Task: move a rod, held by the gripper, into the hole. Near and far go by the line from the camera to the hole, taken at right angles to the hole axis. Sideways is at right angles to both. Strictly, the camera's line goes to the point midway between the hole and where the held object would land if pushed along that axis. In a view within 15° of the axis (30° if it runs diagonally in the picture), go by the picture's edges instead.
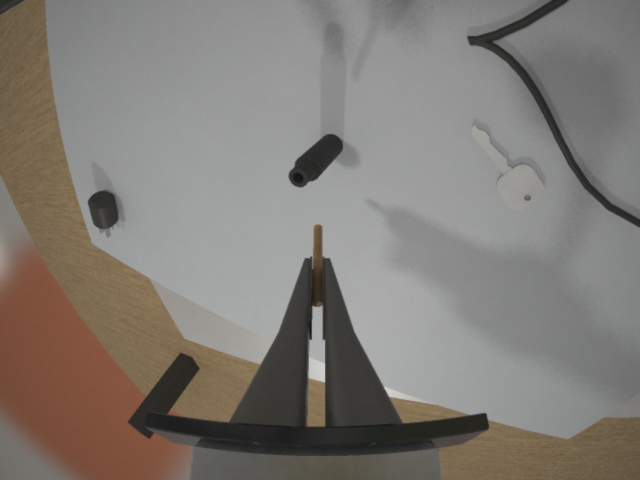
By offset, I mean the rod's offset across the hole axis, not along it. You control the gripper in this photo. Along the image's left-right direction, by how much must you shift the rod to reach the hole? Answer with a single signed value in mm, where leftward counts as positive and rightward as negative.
+22.9 mm
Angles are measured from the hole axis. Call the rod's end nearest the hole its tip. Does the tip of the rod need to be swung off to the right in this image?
Yes.
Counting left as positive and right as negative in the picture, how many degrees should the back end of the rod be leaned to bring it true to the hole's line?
22°
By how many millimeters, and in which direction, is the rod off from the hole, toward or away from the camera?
14.1 mm away from the camera
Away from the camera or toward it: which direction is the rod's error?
Away from the camera.
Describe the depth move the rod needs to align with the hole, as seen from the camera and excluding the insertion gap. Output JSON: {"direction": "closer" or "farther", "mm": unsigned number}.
{"direction": "closer", "mm": 14.1}
